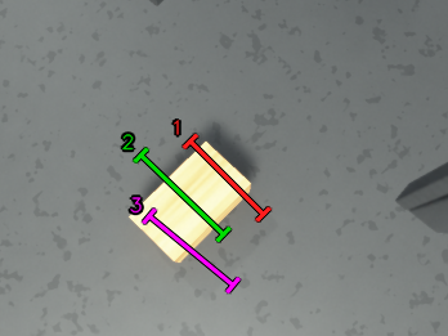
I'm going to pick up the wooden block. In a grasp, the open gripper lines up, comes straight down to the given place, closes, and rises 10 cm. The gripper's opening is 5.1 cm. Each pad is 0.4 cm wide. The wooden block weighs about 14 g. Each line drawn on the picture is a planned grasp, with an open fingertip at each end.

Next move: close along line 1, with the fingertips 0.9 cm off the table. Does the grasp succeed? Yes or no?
Yes
